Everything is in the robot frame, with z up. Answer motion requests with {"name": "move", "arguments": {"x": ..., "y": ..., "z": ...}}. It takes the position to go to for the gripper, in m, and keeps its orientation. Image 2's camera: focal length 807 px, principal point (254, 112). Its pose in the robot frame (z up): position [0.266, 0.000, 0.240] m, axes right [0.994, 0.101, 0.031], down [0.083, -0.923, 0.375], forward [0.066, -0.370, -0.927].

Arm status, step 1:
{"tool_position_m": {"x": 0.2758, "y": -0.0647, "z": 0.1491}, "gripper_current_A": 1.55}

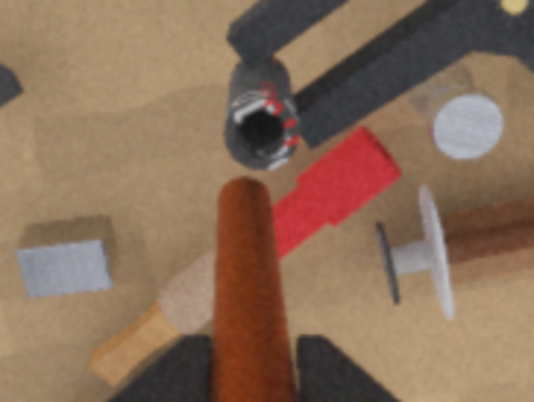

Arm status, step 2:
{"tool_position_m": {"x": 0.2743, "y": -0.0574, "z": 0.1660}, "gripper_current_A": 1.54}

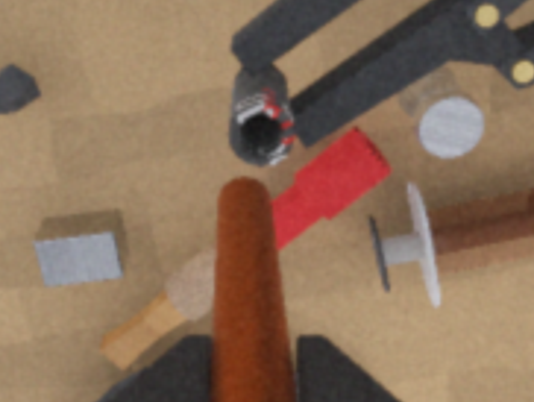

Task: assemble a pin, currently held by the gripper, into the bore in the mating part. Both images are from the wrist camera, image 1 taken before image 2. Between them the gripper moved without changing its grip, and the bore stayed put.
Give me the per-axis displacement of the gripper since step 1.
{"x": -0.0015, "y": 0.0073, "z": 0.0169}
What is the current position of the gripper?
{"x": 0.2743, "y": -0.0574, "z": 0.1660}
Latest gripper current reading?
1.54 A
